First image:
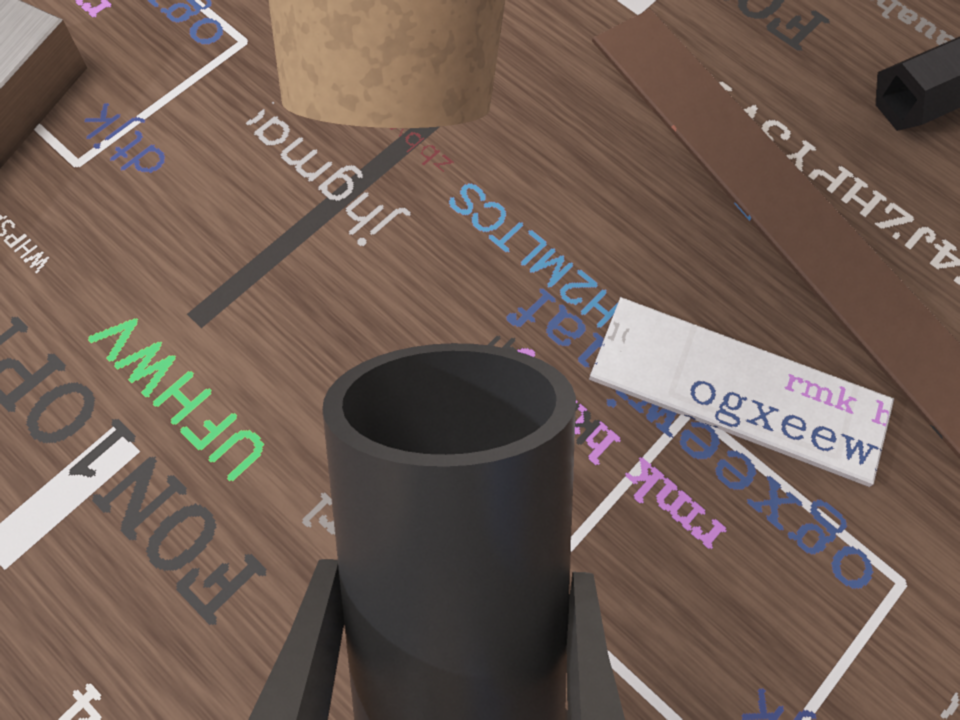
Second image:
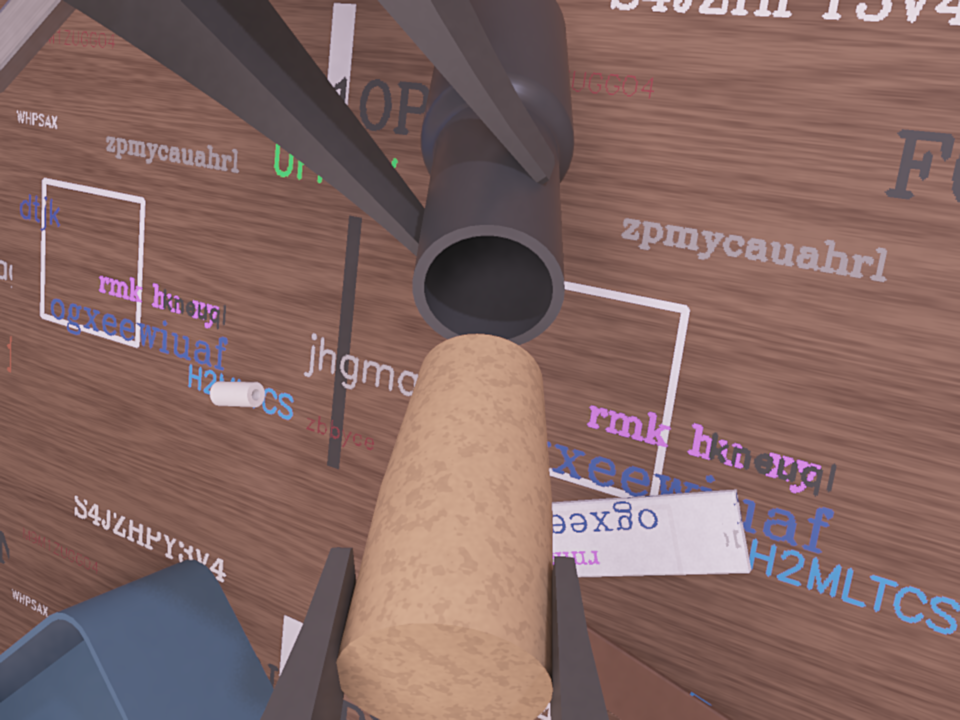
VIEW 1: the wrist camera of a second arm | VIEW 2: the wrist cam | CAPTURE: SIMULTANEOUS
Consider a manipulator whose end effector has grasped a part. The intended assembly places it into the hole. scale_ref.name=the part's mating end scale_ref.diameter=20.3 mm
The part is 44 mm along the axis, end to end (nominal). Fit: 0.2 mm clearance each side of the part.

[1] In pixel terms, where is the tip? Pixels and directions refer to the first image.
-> [387, 104]
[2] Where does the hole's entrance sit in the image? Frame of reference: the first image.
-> [449, 397]
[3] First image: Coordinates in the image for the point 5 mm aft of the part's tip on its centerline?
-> [387, 38]
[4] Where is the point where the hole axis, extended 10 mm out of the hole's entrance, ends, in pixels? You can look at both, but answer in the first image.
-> [446, 302]
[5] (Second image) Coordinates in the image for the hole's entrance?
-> [488, 290]
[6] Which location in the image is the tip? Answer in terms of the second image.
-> [481, 381]
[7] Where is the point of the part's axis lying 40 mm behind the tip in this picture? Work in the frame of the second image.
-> [447, 651]
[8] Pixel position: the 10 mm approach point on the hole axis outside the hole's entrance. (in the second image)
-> [485, 328]
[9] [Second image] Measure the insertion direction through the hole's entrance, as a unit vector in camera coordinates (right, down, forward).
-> [0.04, -0.63, 0.77]
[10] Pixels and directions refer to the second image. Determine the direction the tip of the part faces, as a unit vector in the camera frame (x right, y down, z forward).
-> [0.08, -0.67, 0.74]
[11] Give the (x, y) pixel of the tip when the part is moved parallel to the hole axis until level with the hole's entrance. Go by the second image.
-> [488, 260]
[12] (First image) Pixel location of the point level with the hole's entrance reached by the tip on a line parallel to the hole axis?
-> [405, 419]
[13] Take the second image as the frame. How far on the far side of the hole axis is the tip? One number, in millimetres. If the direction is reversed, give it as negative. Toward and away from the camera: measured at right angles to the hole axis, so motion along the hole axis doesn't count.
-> -5.7
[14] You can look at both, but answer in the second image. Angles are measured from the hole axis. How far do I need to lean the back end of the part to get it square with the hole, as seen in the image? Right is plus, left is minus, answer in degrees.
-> 2°
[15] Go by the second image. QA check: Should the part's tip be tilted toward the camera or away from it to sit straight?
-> The tip should be tilted 3° away from the camera.
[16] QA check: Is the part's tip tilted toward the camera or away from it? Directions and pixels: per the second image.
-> The tip is tilted 3° toward the camera.
